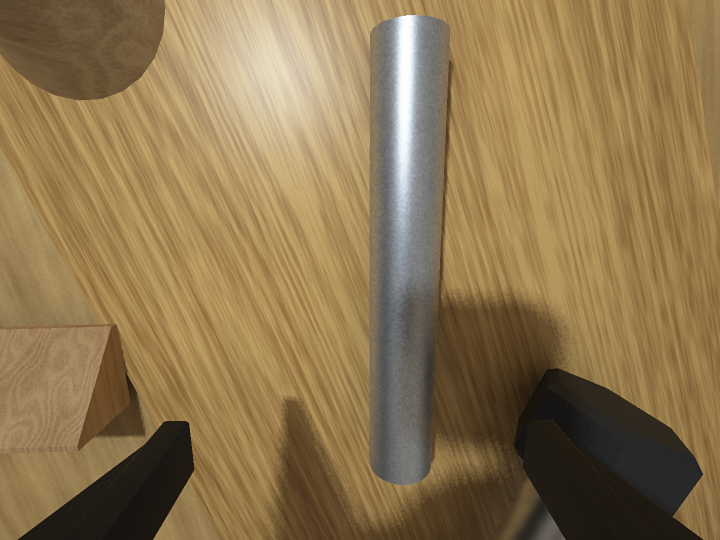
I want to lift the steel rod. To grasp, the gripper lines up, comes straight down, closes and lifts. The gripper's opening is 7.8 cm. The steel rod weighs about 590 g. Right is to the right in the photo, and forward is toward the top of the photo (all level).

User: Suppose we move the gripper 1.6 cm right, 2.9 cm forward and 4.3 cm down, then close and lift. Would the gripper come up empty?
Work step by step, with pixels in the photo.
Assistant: Open fingertips: (290, 280) and (523, 279)
Their height above the table: 2.2 cm
Way in: clear.
The fingers overlap it by 0.3 cm from their tips.
They meet a corner or a slope.
That's too steep for friction to hold.
Answer: Yes

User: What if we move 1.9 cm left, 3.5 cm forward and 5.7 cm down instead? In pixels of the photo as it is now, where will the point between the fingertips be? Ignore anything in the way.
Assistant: (307, 256)

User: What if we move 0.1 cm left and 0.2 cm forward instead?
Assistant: (353, 438)

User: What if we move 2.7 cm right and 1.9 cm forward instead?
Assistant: (478, 370)

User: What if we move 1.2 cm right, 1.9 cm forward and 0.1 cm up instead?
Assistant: (412, 373)
